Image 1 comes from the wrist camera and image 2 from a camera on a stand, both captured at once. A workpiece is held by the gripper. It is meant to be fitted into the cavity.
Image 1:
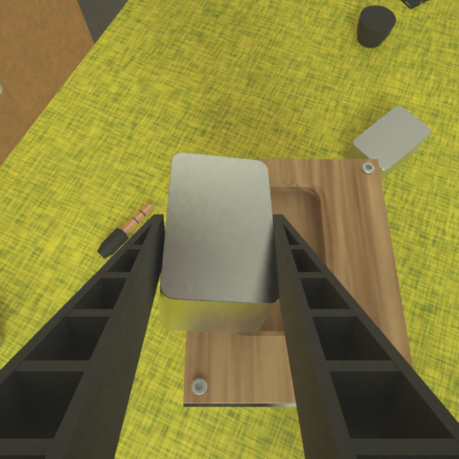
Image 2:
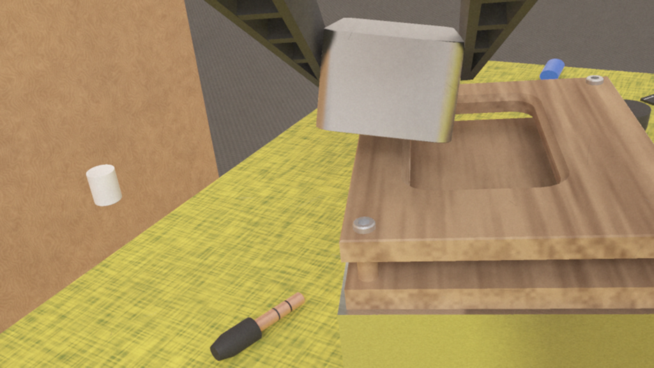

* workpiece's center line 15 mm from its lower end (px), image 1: (217, 235)
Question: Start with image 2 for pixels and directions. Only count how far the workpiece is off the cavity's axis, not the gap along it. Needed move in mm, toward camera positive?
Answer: -5.8 mm
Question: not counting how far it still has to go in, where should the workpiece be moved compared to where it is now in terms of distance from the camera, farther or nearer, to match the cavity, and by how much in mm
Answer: farther, 5.8 mm
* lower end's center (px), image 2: (386, 115)
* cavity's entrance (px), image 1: (277, 251)
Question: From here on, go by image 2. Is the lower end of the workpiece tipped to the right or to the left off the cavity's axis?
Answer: left
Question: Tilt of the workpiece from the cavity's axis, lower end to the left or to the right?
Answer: left
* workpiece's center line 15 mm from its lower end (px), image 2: (392, 62)
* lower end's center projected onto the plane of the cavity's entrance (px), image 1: (212, 265)
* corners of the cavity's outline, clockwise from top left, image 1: (228, 184), (320, 184), (334, 330), (228, 330)
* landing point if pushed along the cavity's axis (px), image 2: (388, 147)
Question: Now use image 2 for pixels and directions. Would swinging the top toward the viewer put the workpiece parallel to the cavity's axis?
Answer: yes
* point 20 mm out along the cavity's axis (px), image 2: (477, 70)
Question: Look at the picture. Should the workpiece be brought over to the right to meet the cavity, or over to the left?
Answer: right
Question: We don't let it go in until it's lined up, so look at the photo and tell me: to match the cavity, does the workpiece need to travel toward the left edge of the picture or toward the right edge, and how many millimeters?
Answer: Toward the right edge, 25.6 mm
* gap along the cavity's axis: 9.9 mm
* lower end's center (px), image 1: (211, 258)
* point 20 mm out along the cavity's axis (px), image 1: (284, 233)
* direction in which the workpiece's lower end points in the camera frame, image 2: [-0.08, 0.95, 0.29]
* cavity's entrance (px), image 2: (477, 135)
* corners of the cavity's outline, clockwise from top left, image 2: (411, 99), (531, 93), (565, 182), (408, 187)
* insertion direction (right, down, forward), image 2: [0.10, 0.88, 0.47]
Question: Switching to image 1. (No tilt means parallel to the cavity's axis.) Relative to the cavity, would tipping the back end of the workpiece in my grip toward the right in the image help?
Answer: No
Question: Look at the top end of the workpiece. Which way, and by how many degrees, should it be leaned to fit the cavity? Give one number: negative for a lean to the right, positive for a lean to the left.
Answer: +7°
